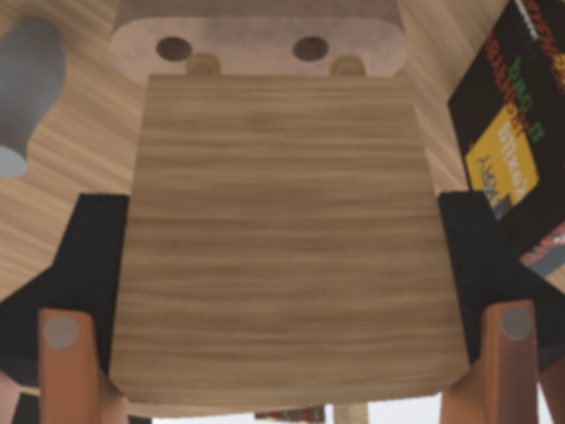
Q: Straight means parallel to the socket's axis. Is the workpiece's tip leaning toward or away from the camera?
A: It's leaning away from the camera.
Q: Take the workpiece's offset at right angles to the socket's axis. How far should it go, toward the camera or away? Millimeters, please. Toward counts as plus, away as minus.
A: -1.6 mm
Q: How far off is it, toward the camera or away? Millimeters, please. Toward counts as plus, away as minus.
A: +1.6 mm
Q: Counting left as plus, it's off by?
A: -6.5 mm
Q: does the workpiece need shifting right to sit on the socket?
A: no
